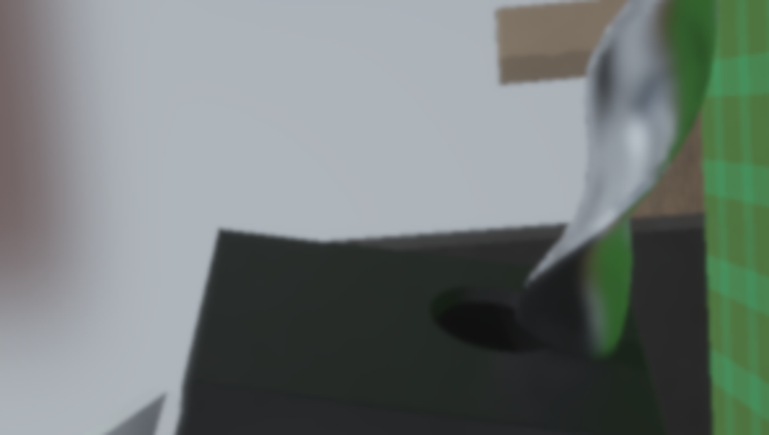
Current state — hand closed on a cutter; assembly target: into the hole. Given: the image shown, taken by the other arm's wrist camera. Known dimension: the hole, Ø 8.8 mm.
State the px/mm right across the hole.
12.7
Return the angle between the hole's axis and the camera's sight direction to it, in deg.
62 degrees
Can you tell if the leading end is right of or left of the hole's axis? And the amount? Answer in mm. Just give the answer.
right, 5 mm
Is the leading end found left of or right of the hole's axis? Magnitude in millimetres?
right, 5 mm
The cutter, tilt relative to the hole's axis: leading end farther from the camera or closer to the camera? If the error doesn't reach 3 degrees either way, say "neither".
farther
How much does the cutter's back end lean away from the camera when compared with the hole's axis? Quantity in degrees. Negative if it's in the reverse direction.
-5
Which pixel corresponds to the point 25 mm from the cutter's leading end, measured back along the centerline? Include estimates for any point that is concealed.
(657, 47)
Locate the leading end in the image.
(562, 335)
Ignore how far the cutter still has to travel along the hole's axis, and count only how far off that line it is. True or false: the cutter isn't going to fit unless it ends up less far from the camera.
False
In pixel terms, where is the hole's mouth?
(496, 318)
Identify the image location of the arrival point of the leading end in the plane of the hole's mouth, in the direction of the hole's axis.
(560, 341)
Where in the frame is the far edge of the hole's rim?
(502, 293)
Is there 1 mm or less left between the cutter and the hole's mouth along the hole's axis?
yes
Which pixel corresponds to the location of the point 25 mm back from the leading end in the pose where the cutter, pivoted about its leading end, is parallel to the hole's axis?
(633, 31)
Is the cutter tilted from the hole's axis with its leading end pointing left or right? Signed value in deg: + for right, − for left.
-4
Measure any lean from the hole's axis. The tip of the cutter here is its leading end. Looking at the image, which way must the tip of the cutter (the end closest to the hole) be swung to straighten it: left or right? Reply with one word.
right
